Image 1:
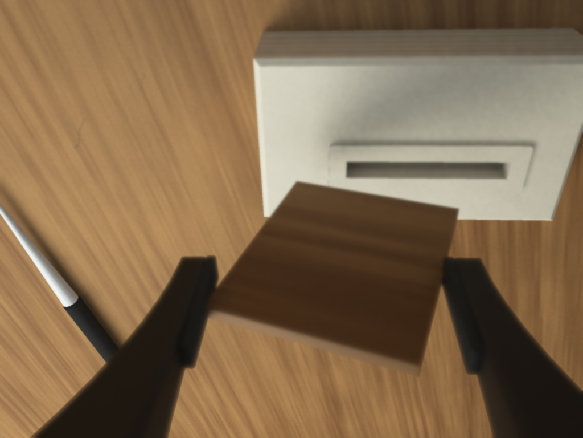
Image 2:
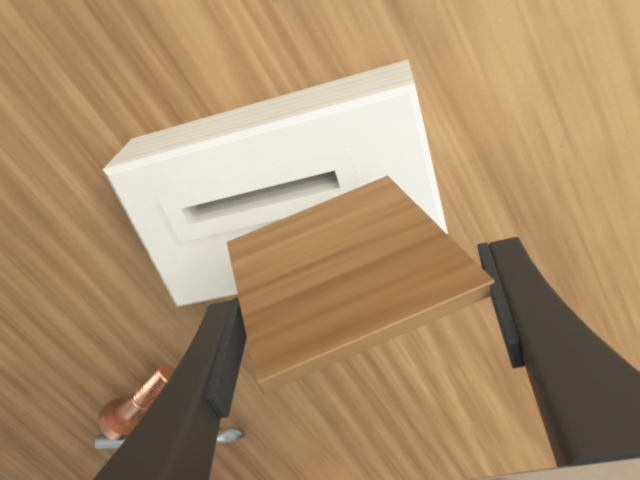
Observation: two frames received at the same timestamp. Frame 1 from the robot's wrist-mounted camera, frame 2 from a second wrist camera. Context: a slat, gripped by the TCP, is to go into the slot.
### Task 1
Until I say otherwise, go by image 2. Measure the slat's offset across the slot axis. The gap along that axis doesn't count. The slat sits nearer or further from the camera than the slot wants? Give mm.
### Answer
Nearer, 7.6 mm.

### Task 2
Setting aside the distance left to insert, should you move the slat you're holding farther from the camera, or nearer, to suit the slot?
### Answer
Farther

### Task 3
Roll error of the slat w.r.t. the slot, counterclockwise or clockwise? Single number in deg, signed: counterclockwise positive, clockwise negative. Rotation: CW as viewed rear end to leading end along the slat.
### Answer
+1

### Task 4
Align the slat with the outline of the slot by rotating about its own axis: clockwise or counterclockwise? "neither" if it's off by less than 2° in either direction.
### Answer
neither

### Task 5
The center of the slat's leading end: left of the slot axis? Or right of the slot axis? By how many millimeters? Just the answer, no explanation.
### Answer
12.8 mm right

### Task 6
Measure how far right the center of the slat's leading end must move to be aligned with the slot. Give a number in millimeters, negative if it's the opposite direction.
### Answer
-12.8

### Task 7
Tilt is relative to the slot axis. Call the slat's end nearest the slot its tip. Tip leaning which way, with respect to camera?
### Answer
Away from the camera.

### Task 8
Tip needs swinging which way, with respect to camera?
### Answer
Toward the camera.
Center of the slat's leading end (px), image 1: (373, 198)
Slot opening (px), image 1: (426, 170)
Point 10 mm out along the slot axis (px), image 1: (432, 191)
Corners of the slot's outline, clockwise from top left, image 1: (346, 161), (511, 162), (506, 179), (345, 178)
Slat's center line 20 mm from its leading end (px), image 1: (350, 246)
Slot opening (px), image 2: (258, 198)
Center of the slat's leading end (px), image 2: (309, 213)
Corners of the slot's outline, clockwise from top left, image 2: (180, 208), (334, 170), (340, 187), (188, 224)
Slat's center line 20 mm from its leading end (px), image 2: (332, 253)
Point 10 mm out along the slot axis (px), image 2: (252, 217)
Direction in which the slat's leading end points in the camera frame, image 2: [-0.23, -0.44, 0.87]
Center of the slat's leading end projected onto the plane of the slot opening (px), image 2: (314, 185)
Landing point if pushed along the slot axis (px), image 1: (369, 169)
